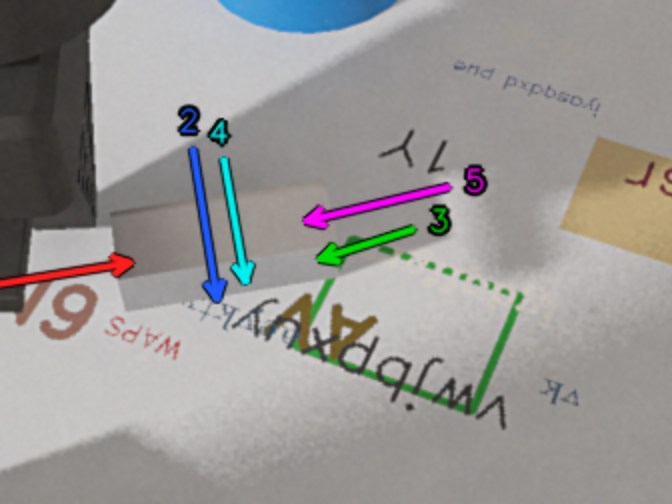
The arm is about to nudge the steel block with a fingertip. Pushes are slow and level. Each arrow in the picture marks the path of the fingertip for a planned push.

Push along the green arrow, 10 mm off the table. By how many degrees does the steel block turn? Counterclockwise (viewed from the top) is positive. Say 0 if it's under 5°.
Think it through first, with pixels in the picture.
The push goes from [412, 229] to [320, 258].
In the picture, it goes mostly left.
The center of mass is at [225, 244]. Projected to the push's height, it's at [224, 238].
The push's line passes below the center of mass.
Pushing left, below the center of mass, turns it clockwise.
Answer: -11
